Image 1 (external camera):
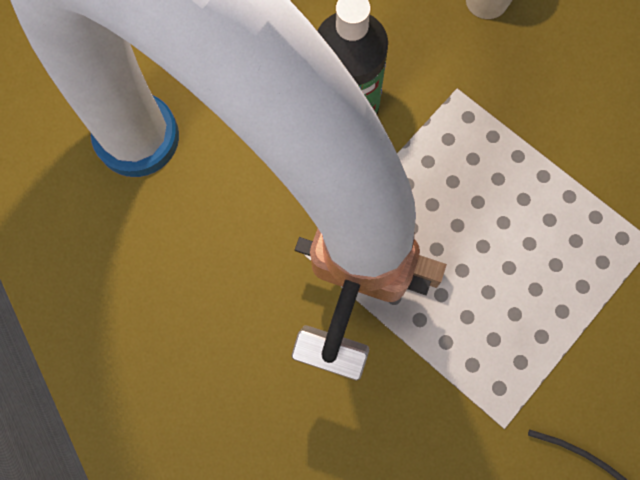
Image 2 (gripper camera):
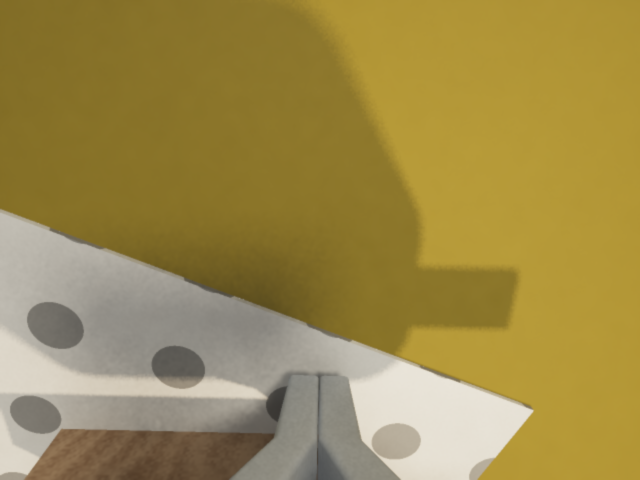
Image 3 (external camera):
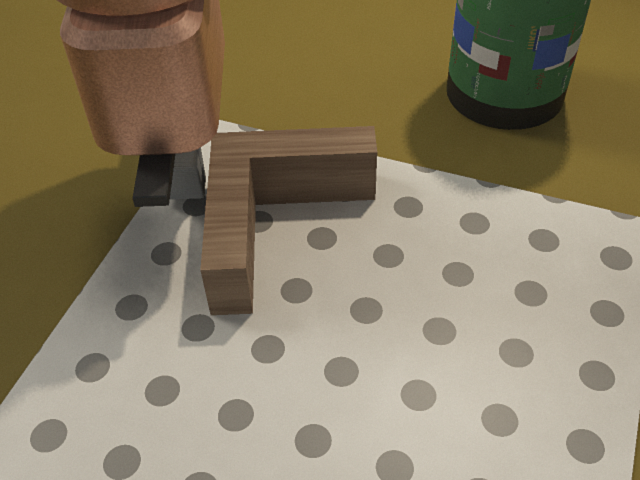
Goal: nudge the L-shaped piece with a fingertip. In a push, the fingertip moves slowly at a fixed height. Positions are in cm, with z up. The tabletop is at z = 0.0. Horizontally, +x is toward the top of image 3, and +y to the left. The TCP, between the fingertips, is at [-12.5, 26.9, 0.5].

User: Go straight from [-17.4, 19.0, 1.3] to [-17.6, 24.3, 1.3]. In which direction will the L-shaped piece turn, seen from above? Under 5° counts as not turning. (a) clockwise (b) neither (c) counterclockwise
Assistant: a
